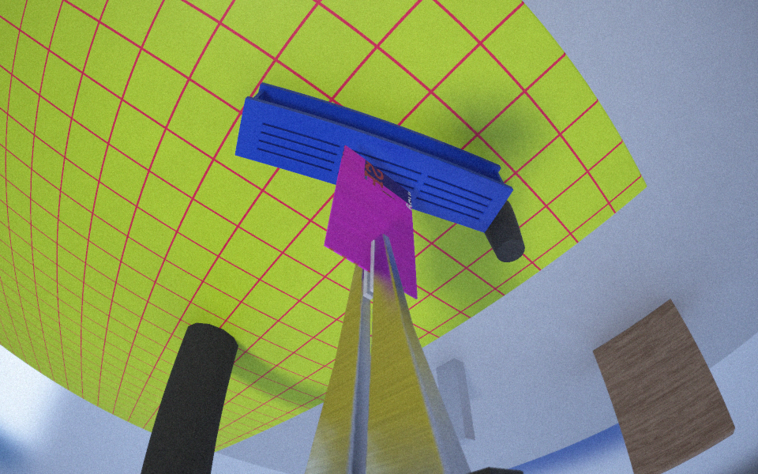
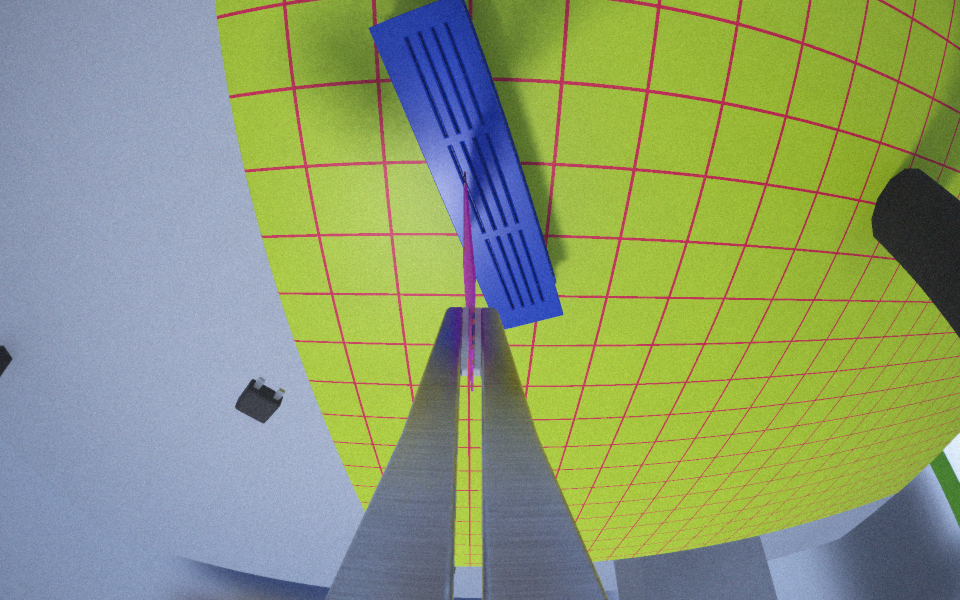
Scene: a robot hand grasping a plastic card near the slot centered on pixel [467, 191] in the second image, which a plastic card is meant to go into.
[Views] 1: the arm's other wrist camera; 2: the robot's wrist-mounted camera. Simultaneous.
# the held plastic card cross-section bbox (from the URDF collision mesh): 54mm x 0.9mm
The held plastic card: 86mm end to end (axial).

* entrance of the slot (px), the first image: (385, 161)
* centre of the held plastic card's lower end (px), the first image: (378, 170)
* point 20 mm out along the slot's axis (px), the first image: (385, 176)
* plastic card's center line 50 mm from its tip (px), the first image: (376, 221)
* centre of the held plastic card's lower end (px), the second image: (464, 221)
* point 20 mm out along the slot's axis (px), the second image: (466, 208)
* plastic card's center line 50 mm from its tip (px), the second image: (468, 280)
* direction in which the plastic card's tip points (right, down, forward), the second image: [-0.06, -0.62, 0.78]
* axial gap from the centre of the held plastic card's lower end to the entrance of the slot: 2.11 cm
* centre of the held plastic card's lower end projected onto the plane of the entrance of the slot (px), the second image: (465, 202)
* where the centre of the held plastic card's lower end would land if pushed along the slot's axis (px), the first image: (378, 155)
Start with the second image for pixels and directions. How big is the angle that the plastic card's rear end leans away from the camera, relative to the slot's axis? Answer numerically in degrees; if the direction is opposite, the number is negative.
-1
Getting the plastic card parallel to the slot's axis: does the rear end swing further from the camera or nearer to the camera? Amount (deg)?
further, 1 deg
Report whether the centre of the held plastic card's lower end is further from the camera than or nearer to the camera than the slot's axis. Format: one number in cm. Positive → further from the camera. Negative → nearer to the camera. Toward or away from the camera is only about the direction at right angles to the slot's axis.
0.66
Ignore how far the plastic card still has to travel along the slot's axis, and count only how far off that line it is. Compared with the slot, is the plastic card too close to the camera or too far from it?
Too far
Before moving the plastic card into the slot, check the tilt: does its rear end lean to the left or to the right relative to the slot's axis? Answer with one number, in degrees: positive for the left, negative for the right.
-3
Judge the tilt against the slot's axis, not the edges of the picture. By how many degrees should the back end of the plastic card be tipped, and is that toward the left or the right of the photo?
3°, toward the left.
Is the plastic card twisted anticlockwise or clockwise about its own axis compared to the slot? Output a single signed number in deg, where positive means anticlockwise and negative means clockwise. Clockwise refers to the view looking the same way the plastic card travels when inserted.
-20
